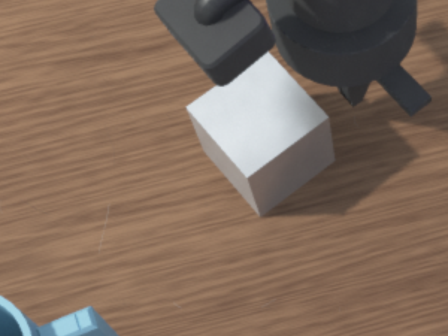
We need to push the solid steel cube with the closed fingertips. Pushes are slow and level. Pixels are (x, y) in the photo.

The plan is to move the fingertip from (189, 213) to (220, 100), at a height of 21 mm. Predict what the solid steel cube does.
It slides, and turns clockwise by about 40° (seen from above).
